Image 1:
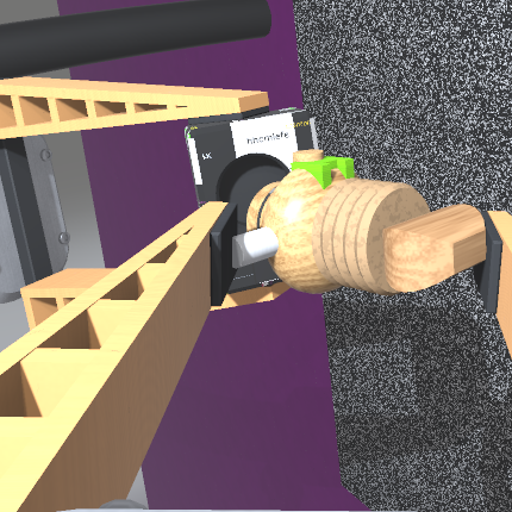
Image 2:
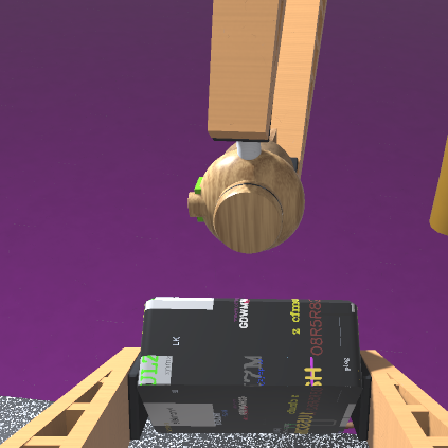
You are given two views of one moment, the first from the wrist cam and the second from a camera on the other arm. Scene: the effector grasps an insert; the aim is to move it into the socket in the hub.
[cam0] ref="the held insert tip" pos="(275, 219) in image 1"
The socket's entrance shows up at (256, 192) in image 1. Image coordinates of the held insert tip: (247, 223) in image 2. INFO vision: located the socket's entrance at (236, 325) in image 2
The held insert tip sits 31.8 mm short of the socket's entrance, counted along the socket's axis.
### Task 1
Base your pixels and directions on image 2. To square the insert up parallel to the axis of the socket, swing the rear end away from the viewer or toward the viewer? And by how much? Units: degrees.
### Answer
Toward, 32 deg
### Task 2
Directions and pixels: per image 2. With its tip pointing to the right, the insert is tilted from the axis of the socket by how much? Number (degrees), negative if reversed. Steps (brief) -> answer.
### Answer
Tip at (247, 223)
50 mm back along its center line: (258, 165)
If it were straight, that would be at (249, 91)
The difference has a component of 11.1 px to the right
At about 3.03 px/mm, that's 11.1 / 3.03 = 3.7 mm
Its rear end leans asin(3.7 / 50) = 4° that way, so its tip points to the left
So: -4
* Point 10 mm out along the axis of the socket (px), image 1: (261, 197)
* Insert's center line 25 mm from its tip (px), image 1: (345, 230)
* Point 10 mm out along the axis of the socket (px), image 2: (237, 291)
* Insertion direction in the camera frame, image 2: [0.02, 0.90, -0.44]
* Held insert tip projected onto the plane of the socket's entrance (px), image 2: (245, 325)
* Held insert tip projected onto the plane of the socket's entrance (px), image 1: (258, 199)
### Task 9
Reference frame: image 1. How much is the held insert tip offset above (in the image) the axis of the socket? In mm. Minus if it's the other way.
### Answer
-2.2
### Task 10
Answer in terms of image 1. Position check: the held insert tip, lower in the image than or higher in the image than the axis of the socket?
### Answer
Lower
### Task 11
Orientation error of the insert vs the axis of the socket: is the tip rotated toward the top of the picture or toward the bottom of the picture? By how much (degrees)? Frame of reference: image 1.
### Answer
Down, 1 deg
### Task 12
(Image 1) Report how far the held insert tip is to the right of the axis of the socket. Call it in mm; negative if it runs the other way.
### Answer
0.5
